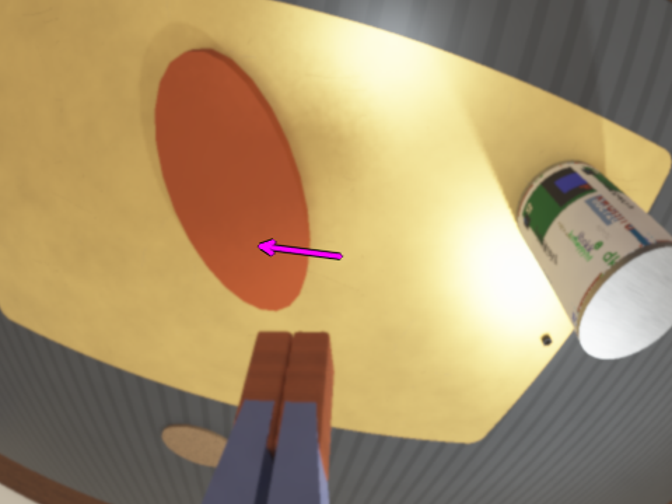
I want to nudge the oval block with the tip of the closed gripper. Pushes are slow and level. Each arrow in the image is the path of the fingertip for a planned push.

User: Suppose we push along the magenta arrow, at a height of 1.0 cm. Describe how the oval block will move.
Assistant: It slides, and turns clockwise by about 15° (seen from above).
